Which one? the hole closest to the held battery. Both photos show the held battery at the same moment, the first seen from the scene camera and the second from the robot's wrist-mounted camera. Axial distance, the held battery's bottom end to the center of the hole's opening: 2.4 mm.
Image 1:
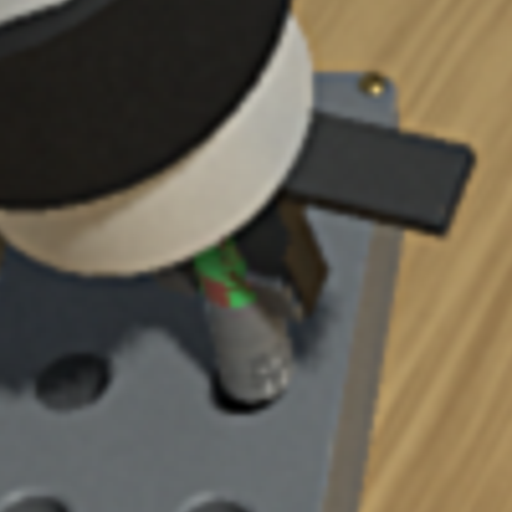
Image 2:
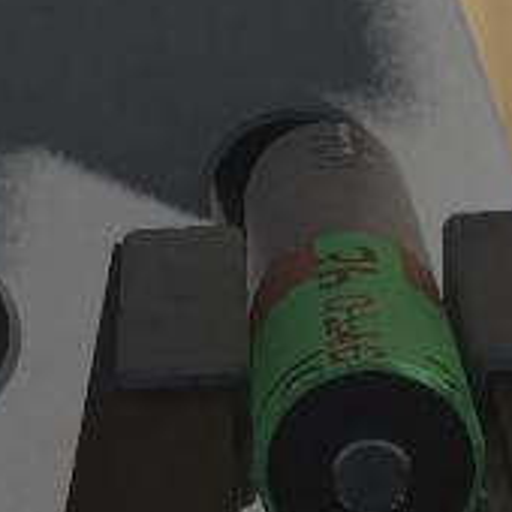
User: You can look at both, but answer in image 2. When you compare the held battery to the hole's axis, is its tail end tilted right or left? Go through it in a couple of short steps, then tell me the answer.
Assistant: Tip at [327, 198]
50 mm back along its center line: [370, 468]
If it were straight, that would be at [396, 449]
The difference has a component of 29.7 px left
At about 16.35 px/mm, that's 29.7 / 16.35 = 1.8 mm
Its tail end leans asin(1.8 / 50) = 2° that way, so its tip points right
Final answer: Left
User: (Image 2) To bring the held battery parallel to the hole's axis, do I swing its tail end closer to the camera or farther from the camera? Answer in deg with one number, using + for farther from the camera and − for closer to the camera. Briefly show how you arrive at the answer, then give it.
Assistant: If it were straight, the held battery would be seen about 18° from end-on
It's seen about 19° from end-on
Its tail end leans 19 - 18 = 1° farther from the camera, so its tip points closer to the camera
Final answer: -1
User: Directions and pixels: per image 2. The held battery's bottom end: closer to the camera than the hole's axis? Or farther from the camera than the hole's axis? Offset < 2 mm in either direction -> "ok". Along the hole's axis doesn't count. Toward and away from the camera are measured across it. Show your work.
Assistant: Image 2: tip at [327, 198], hole at [293, 202]
Image 1: tip at [258, 373], hole at [244, 381]
Let g be the gap along the axis, d the offset away from image 2's camera, and s the offset to the right in image 2
s ≈ 3.0 mm
In image 2 it looks 0.3 mm out along the axis: 0.31 g + 0.95 d - 0.03 s = 0.3
In image 1 it looks 0.9 mm out along the axis: 0.66 g - 0.69 d - 0.3 s = 0.9
Solving: g = 2.4 mm, d = -0.4 mm
Final answer: ok
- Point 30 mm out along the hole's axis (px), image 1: [227, 277]
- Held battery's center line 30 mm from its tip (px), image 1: [235, 270]
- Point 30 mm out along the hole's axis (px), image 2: [320, 328]
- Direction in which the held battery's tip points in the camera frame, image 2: [0.01, -0.24, 0.97]
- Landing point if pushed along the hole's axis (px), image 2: [324, 190]
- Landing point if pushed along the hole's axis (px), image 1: [259, 381]
